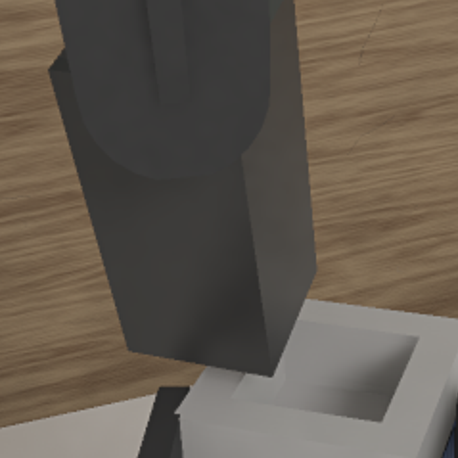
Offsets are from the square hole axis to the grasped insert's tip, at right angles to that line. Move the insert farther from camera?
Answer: No

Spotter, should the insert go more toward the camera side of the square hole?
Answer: Yes

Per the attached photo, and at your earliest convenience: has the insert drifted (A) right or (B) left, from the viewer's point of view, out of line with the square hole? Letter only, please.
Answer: B

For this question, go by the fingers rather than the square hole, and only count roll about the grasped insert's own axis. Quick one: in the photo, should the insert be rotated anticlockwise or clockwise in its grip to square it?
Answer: It should be rotated anticlockwise in its grip.

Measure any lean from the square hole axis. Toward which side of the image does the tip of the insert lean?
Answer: Right

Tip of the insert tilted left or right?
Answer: Right

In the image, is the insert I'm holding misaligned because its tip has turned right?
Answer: Yes

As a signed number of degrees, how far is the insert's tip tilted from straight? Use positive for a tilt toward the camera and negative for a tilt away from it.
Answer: -14°

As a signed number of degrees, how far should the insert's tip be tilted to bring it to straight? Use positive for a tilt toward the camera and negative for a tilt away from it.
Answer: +14°
